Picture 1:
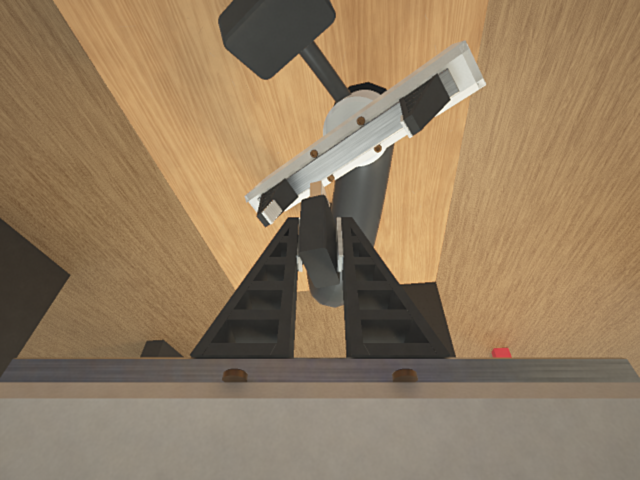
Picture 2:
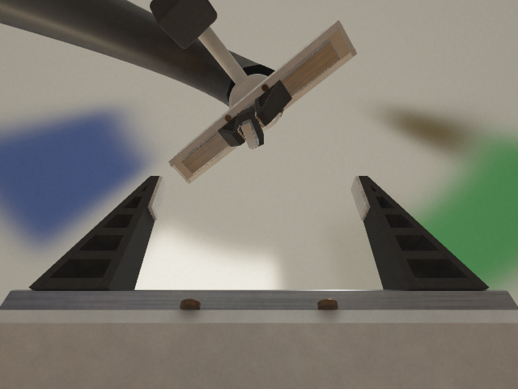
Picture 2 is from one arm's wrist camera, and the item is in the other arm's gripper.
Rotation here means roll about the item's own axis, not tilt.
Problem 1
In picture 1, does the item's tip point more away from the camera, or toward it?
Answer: away
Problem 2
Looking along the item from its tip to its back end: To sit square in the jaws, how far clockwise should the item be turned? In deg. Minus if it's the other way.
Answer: -16
